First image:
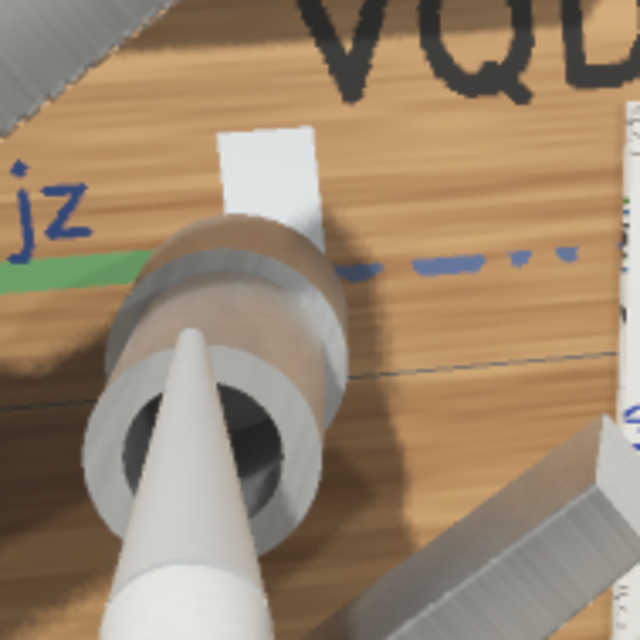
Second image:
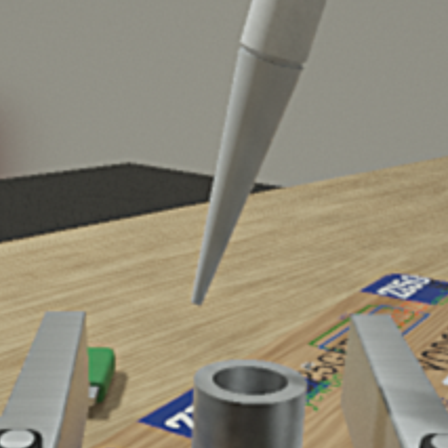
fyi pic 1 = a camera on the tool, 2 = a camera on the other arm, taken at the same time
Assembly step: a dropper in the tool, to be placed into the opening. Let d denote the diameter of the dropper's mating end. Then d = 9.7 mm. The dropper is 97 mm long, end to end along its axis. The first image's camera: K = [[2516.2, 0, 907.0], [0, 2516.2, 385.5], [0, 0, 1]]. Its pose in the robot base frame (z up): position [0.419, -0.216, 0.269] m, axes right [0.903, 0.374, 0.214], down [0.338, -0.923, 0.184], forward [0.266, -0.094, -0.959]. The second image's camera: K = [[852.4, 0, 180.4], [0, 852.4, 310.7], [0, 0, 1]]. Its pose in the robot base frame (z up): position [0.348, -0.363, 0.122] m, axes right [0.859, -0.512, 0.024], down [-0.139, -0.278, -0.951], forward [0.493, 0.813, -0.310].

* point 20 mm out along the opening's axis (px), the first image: (188, 517)
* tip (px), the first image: (191, 340)
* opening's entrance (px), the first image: (203, 457)

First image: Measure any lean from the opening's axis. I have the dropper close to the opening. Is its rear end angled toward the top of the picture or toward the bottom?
Bottom

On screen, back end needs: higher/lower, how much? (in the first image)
Higher, 16°
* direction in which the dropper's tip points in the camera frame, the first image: [-0.24, -0.44, 0.86]
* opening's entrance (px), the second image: (250, 380)
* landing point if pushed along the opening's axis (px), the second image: (194, 362)

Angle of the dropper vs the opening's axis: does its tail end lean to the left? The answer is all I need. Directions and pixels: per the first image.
no

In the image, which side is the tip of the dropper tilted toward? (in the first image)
Left
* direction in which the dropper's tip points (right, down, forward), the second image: [-0.26, 0.87, 0.42]
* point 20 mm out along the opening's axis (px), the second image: (256, 259)
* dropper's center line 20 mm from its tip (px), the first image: (189, 467)

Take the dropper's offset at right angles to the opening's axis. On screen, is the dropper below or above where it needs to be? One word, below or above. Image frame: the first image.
above

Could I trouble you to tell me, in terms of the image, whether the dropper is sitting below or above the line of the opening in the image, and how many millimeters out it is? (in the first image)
Above, 11.2 mm
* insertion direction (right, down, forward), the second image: [-0.02, 0.95, 0.31]
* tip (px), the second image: (196, 302)
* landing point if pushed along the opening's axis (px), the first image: (199, 317)
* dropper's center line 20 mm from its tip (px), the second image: (231, 189)
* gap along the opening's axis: 10.6 mm

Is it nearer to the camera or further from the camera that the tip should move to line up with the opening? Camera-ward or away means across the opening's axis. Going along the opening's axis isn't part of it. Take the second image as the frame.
nearer

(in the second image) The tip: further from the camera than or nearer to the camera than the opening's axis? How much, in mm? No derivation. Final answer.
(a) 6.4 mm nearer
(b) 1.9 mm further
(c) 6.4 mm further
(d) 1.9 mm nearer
c
